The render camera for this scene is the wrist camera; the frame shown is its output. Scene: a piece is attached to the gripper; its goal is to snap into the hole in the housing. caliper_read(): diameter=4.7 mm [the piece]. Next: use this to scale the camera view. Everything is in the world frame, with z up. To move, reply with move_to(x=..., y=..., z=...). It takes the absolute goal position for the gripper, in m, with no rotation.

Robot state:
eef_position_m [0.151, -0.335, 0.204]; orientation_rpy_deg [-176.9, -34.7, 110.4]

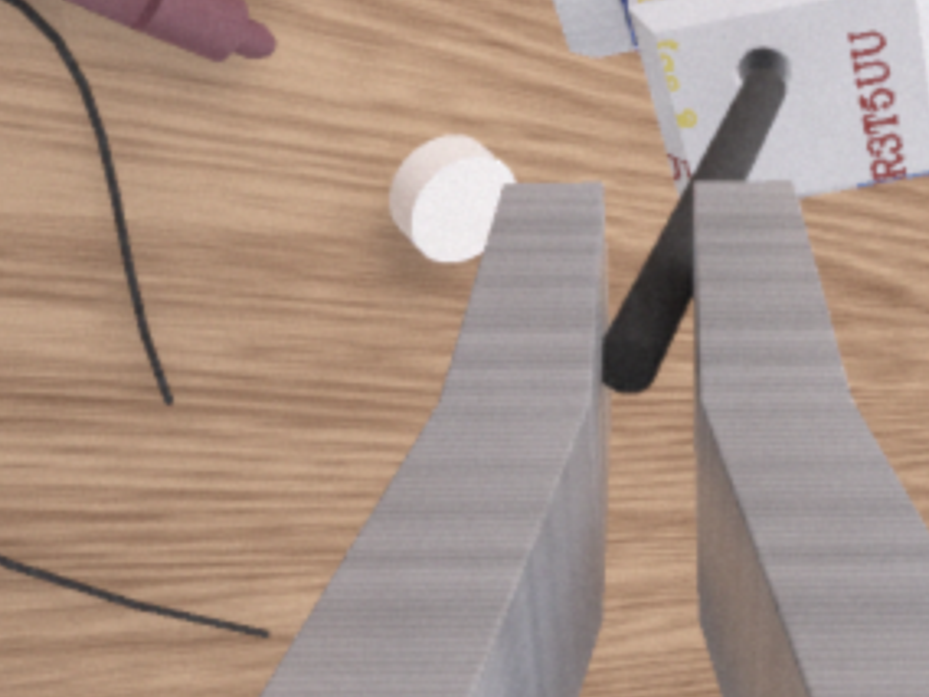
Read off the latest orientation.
[-176.9, -34.7, 110.4]

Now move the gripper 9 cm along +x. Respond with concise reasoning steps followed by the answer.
Now at [0.151, -0.335, 0.204]
Move by [0.090, 0.000, 0.000]
x: 0.151 + 0.090 = 0.241
y: -0.335 + 0.000 = -0.335
z: 0.204 + 0.000 = 0.204
Final answer: move_to(x=0.241, y=-0.335, z=0.204)
